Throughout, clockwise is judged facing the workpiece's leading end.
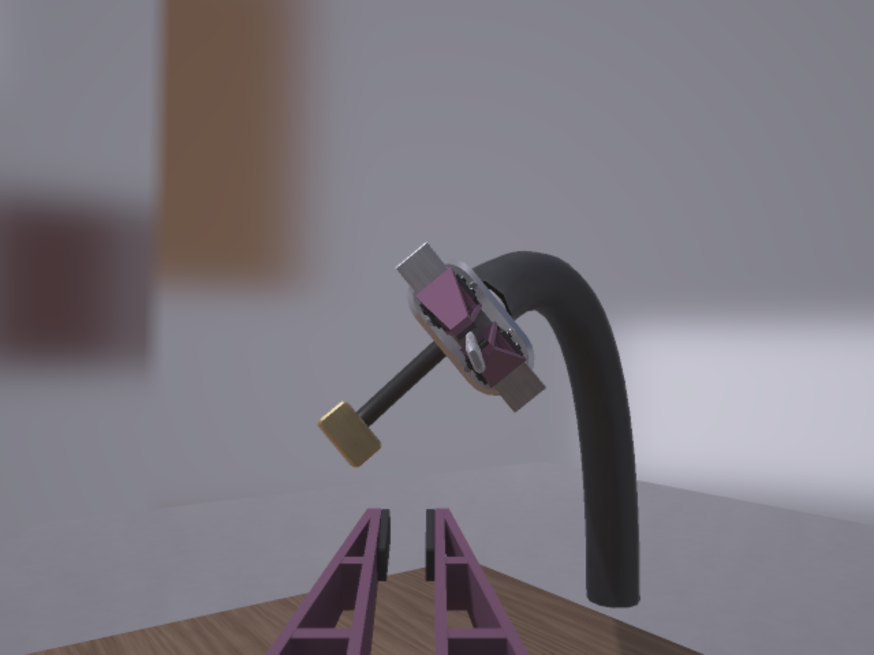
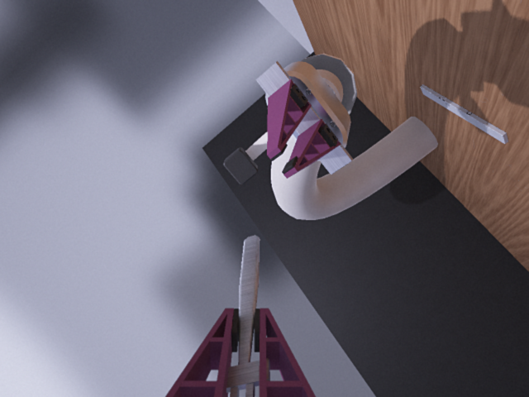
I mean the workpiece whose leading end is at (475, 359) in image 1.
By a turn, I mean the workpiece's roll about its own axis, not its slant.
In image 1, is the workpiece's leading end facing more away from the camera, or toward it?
Toward
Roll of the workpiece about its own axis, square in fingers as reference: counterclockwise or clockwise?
Clockwise
